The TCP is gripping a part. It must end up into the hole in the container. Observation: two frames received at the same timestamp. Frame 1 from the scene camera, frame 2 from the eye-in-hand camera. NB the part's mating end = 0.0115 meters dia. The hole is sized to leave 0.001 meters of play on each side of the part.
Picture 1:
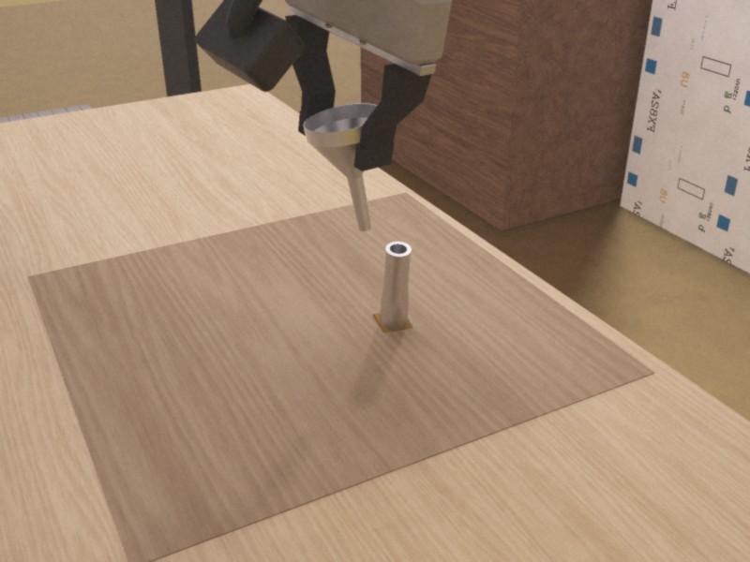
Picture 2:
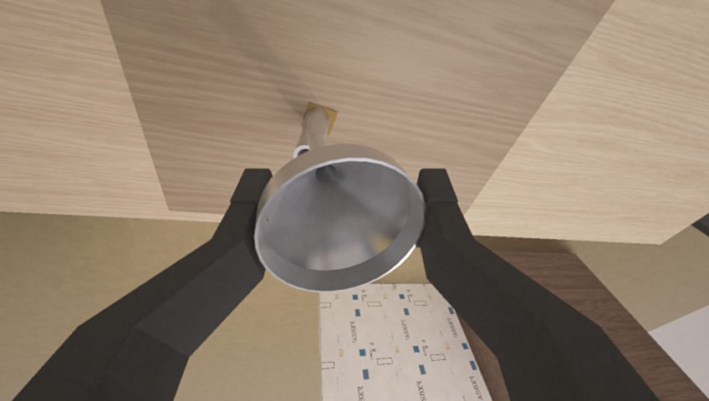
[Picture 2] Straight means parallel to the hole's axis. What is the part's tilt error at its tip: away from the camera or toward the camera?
The tip is off by 9° away from the camera.

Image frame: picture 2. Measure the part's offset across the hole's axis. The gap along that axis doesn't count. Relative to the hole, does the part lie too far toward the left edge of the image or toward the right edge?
It lies too far toward the right edge.

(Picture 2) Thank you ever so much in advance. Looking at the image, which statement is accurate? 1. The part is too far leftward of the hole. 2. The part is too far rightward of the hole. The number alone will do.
2

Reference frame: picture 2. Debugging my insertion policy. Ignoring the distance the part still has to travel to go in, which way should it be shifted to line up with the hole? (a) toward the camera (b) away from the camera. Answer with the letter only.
b

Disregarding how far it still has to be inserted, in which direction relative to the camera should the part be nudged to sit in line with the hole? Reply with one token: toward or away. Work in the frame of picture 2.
away

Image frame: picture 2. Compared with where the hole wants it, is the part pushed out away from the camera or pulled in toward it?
Pulled in

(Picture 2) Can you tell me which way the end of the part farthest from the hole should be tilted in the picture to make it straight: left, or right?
Left

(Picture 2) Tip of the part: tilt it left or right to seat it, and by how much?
Right by 11°
